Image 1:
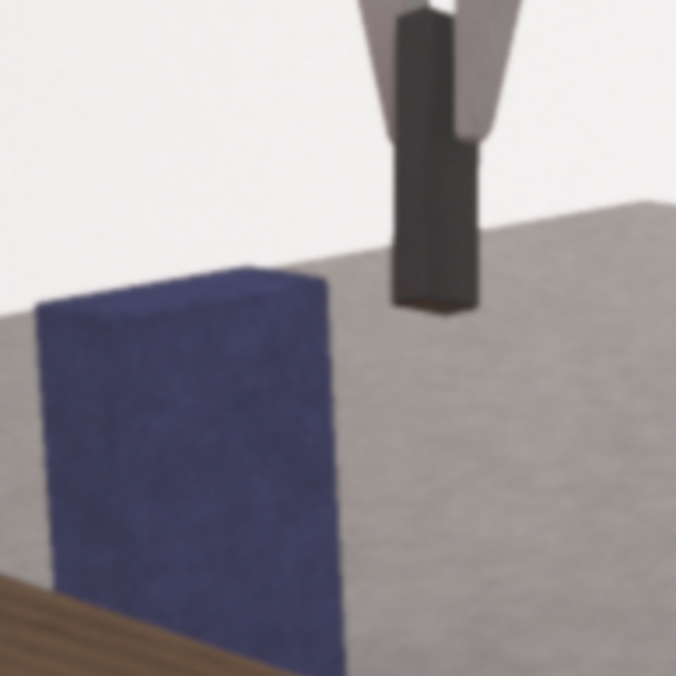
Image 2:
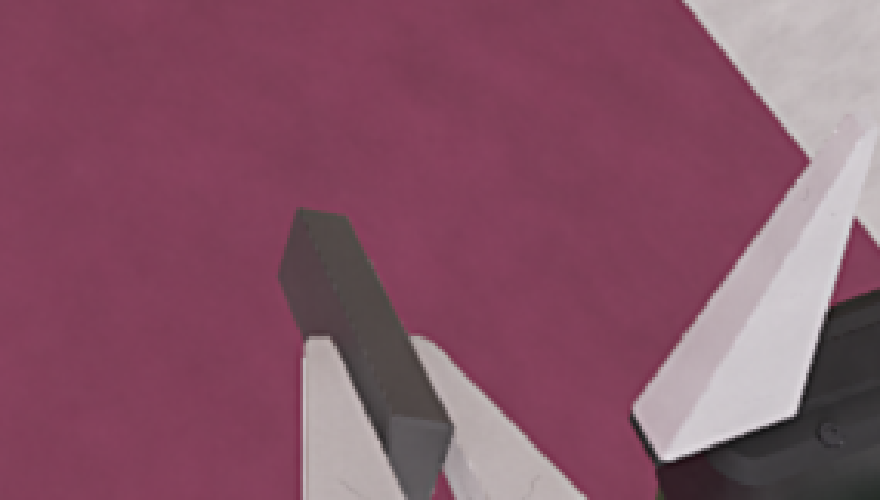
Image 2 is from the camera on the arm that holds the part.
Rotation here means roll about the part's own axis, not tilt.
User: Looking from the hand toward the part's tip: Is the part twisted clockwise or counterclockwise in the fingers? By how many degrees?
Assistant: clockwise, 12°
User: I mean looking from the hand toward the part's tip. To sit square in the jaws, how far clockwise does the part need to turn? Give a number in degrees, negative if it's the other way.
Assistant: -12
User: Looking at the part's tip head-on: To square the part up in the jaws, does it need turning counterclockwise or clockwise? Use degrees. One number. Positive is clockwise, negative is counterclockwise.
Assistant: 12
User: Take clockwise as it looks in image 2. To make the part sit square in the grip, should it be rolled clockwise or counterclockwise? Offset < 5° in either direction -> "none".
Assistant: counterclockwise
